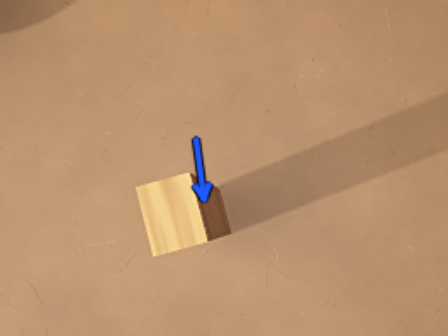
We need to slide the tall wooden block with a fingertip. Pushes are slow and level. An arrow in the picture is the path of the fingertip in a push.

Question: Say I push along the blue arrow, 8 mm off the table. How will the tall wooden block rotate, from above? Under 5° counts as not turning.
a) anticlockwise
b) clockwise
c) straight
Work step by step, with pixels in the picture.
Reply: The push goes from [196, 139] to [204, 198].
In the picture, it goes mostly down.
The center of mass is at [194, 215]. Projected to the push's height, it's at [206, 216].
The push's line passes through the center of mass.
Pushing down, through the center of mass, slides it with almost no turn.
Answer: c
